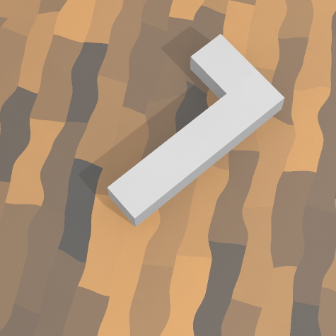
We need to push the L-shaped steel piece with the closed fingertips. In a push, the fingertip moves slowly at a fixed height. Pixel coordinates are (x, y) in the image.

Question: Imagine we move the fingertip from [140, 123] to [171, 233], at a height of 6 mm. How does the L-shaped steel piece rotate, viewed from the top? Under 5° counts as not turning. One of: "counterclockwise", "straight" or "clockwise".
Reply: counterclockwise

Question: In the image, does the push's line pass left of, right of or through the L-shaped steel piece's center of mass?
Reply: Left of it

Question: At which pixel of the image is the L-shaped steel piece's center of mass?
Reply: [203, 129]

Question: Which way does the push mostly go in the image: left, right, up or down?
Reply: down
